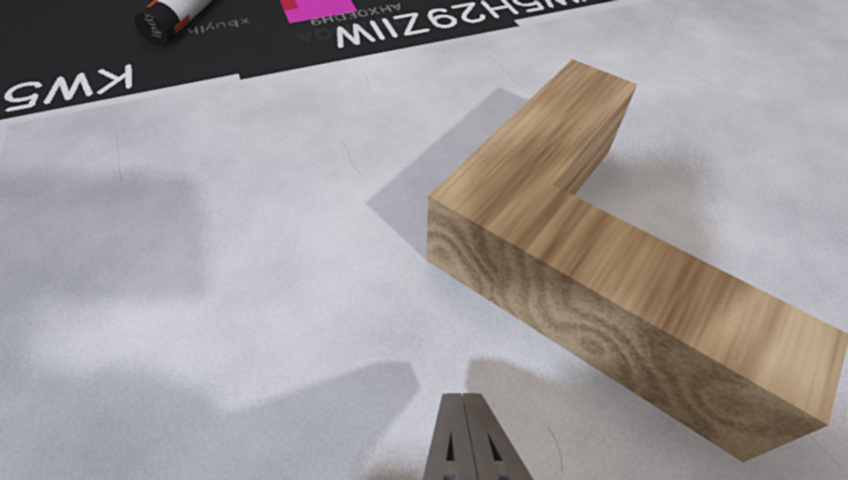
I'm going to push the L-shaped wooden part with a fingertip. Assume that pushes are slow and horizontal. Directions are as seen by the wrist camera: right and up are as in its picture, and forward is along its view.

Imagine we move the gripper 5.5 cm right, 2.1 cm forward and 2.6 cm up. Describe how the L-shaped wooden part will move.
It slides, and turns counterclockwise by about 20° (seen from above).

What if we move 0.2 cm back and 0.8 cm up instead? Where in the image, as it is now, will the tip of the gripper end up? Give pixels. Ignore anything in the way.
(462, 370)
